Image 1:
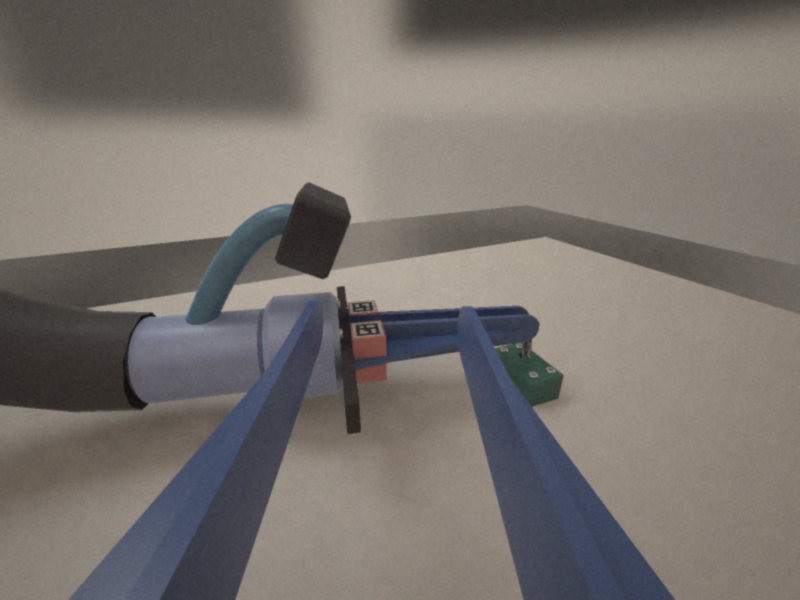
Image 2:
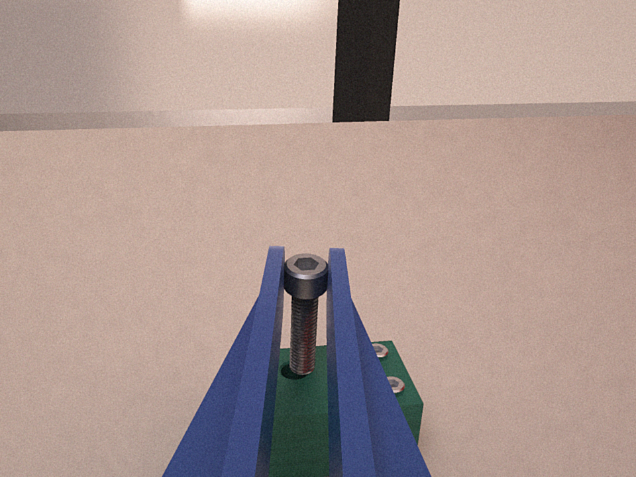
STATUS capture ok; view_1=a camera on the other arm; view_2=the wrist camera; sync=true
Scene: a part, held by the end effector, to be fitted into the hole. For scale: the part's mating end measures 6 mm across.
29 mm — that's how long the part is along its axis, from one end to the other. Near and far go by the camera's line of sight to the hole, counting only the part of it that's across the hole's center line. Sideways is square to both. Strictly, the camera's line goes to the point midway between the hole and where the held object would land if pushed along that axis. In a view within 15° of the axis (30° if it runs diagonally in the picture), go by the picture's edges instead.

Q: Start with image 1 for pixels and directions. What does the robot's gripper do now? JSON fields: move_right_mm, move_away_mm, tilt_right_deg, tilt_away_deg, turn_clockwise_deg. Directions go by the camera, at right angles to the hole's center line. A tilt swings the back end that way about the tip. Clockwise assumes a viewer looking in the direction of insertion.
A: {"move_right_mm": -1.5, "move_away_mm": 1.1, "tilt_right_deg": 5, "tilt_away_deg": 4, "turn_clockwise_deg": 0}
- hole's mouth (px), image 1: (524, 355)
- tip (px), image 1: (526, 355)
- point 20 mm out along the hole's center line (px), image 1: (528, 328)
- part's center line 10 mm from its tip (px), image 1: (527, 343)
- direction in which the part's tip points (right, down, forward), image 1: [0.11, 0.89, 0.44]
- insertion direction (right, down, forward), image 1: [0.00, 0.91, 0.42]
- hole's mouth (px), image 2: (294, 369)
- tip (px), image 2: (302, 366)
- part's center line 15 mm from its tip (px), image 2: (304, 315)
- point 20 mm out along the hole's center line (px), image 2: (296, 294)
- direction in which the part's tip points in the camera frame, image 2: [-0.05, 0.85, 0.52]
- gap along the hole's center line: 0.5 mm
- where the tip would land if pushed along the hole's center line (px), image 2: (302, 368)
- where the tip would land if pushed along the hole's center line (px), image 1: (526, 356)
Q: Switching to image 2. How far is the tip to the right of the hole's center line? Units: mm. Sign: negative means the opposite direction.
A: 1.8
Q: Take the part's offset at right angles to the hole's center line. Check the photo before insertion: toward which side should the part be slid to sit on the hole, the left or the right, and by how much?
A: The left, 1.8 mm
